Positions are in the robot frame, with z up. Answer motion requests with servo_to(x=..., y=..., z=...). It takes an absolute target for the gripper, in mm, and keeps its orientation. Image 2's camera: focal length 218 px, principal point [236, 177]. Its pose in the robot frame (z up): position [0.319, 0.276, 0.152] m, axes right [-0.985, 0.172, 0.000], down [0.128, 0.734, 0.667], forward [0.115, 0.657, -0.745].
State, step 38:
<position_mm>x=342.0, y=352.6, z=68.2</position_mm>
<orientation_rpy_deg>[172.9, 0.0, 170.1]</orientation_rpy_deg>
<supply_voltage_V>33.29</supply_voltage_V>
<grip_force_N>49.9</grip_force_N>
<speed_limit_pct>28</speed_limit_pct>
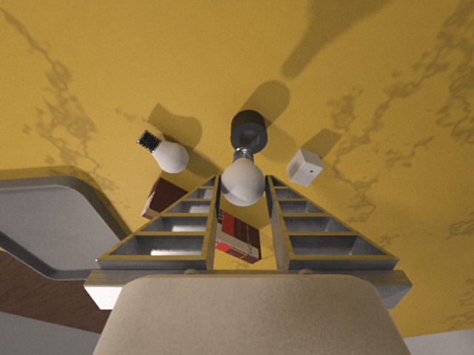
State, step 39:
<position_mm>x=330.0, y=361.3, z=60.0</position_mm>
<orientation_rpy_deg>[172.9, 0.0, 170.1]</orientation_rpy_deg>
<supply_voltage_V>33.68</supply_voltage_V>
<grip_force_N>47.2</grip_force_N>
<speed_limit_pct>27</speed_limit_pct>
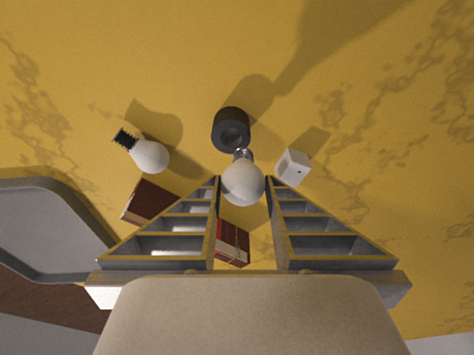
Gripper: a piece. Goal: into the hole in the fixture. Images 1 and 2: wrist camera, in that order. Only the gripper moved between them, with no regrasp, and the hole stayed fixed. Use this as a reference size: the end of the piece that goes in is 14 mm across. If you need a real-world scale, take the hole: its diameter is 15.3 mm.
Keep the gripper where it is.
servo_to(x=330.0, y=361.3, z=60.0)
